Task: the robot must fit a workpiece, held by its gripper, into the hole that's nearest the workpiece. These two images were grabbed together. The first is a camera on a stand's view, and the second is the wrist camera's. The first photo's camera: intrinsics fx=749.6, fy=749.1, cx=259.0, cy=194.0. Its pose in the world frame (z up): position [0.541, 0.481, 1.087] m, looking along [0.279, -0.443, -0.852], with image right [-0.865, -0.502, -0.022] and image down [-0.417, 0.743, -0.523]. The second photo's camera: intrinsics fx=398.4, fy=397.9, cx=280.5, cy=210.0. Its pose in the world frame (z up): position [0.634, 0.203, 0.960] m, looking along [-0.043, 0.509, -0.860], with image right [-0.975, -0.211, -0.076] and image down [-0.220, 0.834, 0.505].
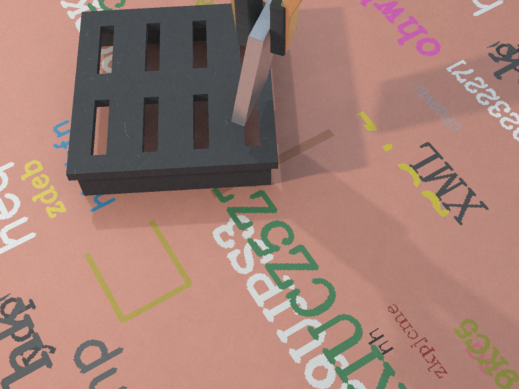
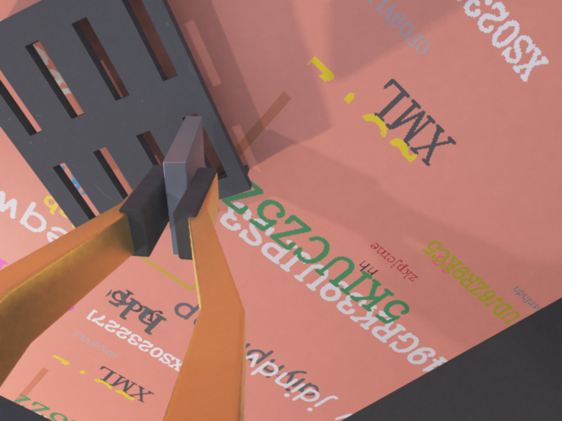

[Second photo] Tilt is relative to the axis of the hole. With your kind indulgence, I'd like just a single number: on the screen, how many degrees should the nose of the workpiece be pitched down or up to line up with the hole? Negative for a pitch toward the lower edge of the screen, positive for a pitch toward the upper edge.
+4°
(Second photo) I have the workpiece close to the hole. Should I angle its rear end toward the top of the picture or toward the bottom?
Bottom
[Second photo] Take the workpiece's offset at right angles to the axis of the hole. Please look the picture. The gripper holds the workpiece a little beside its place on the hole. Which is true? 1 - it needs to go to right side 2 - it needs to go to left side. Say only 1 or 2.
1
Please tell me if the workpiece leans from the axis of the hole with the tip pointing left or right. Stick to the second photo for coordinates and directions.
left
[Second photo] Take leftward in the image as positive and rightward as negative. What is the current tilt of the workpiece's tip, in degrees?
9°
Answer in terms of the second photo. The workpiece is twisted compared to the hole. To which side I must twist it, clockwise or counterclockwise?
Counterclockwise
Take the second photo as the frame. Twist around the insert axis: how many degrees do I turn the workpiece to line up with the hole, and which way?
23°, counterclockwise
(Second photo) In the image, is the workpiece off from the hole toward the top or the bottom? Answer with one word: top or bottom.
top
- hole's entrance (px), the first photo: (251, 118)
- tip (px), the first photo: (249, 99)
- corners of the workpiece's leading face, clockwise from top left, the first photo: (254, 74), (267, 79), (244, 126), (231, 121)
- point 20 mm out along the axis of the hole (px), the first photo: (249, 93)
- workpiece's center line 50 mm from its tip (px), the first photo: (265, 28)
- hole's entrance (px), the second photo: (205, 148)
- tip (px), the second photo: (196, 152)
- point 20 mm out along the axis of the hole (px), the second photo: (195, 165)
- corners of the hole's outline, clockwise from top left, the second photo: (181, 118), (196, 112), (227, 176), (214, 181)
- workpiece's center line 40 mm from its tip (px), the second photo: (185, 187)
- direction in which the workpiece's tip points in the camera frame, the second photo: [-0.09, -0.45, 0.89]
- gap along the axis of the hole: 11 mm
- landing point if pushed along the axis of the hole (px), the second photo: (202, 143)
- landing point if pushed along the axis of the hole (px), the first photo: (250, 113)
